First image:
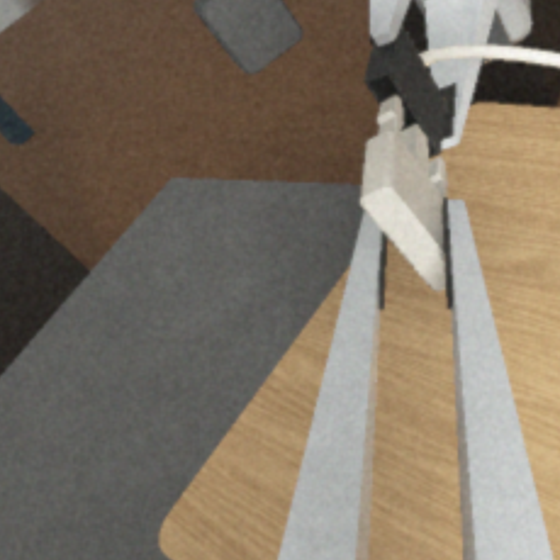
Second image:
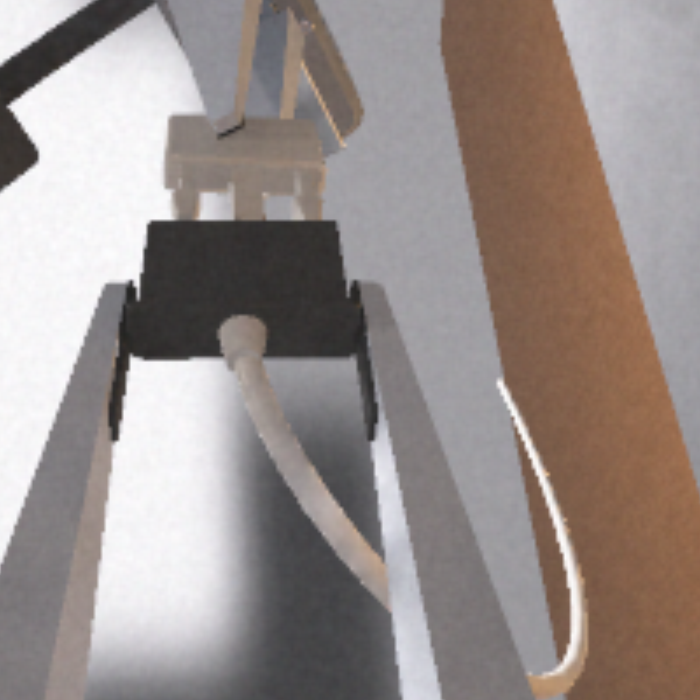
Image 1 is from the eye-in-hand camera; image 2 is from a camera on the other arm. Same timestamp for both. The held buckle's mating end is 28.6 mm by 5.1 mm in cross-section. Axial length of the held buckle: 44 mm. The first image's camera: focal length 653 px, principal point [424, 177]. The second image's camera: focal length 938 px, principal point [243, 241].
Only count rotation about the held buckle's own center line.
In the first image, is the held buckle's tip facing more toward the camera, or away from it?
Away
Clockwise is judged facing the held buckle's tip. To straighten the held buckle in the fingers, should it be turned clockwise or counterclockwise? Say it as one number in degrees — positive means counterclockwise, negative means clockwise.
31
